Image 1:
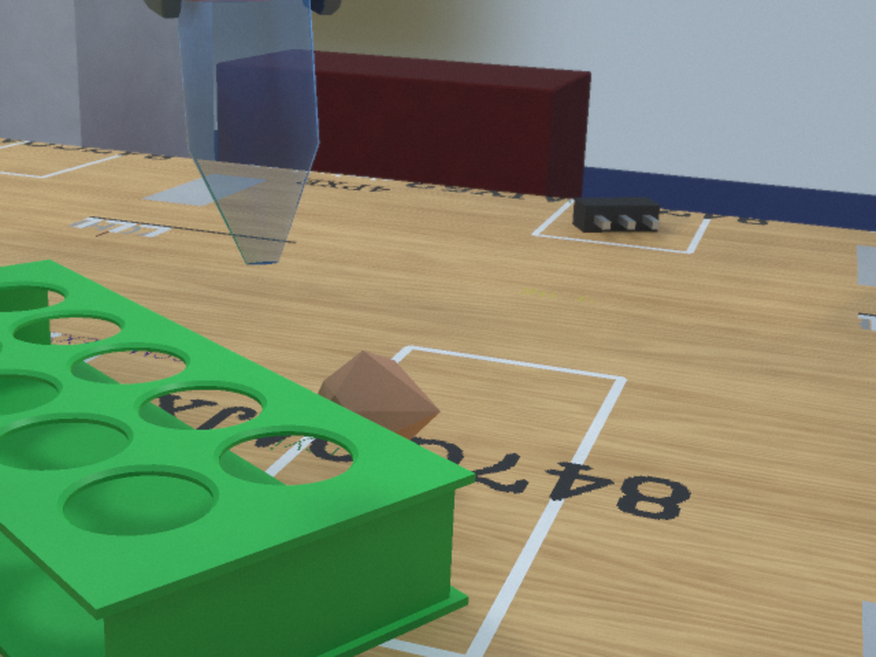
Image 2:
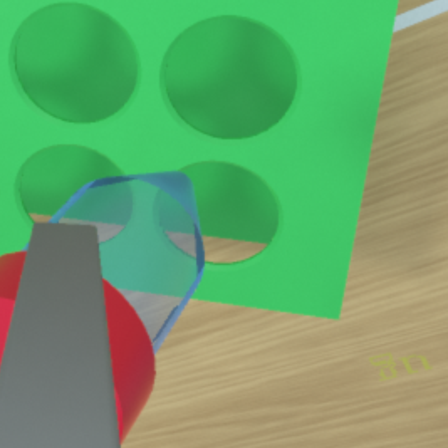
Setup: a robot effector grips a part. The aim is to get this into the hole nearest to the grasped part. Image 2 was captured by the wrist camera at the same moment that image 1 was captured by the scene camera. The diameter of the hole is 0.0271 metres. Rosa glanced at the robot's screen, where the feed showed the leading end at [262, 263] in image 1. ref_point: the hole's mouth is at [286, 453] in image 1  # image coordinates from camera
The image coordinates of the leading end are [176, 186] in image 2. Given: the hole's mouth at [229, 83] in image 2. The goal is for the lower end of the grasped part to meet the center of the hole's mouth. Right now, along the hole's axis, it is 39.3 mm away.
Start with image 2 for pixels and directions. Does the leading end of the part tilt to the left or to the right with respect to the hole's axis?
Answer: right

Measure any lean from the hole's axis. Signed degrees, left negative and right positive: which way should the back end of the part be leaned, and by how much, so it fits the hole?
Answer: +11°

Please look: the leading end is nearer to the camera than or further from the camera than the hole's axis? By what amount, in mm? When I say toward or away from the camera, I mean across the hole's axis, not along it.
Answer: further, 3.3 mm

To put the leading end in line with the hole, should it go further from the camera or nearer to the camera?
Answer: nearer
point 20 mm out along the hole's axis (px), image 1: [286, 360]
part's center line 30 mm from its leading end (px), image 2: [112, 270]
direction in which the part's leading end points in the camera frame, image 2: [0.43, -0.48, 0.77]
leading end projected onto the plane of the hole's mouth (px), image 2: [206, 92]
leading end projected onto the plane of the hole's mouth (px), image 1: [263, 449]

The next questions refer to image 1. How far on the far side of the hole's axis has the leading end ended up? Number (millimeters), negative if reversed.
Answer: +2.3

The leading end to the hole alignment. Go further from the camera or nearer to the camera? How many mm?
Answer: nearer, 2.3 mm

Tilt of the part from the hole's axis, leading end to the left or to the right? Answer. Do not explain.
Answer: right

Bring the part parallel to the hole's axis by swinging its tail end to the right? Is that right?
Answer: yes
